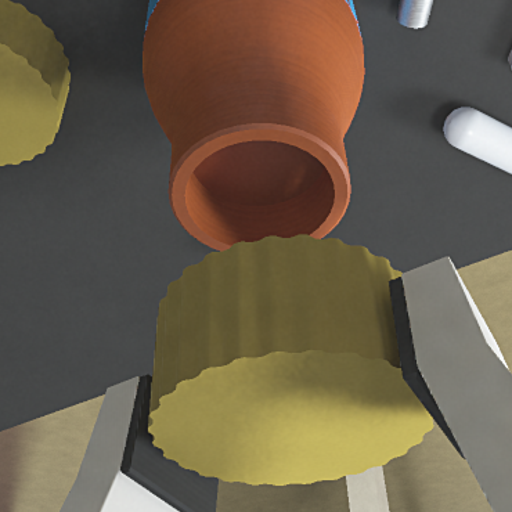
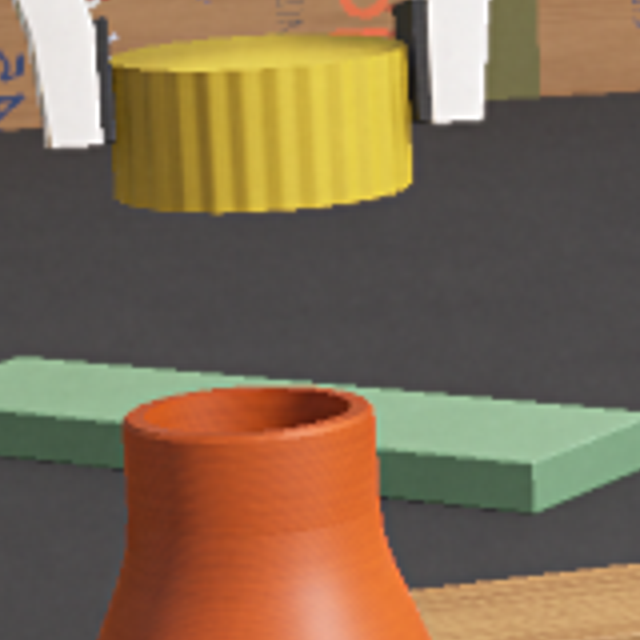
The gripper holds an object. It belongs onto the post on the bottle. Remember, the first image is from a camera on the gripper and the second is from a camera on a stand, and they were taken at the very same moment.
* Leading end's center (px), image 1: (287, 321)
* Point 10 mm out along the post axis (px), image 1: (262, 232)
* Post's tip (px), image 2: (247, 410)
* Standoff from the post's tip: 34.8 mm
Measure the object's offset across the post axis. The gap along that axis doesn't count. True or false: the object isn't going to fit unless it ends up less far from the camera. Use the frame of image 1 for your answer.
False
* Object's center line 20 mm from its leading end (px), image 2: (256, 60)
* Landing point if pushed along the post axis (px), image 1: (277, 190)
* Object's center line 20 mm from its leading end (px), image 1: (294, 421)
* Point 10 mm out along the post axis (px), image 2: (244, 347)
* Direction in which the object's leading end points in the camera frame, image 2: [0.05, 0.97, 0.23]
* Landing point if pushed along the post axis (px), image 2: (275, 407)
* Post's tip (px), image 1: (260, 199)
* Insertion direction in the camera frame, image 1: [-0.07, -0.77, 0.64]
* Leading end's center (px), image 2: (263, 188)
